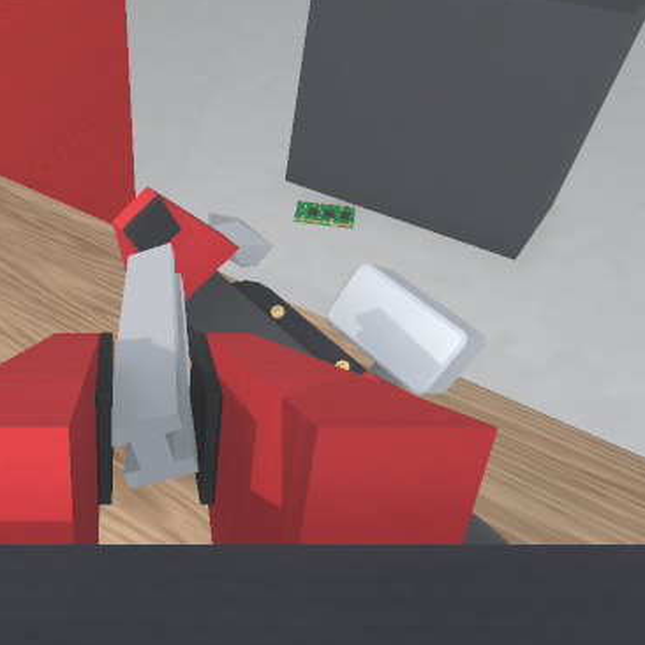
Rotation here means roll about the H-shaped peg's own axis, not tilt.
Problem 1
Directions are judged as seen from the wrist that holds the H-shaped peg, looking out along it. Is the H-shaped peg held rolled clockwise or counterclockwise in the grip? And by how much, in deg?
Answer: Counterclockwise, 19°
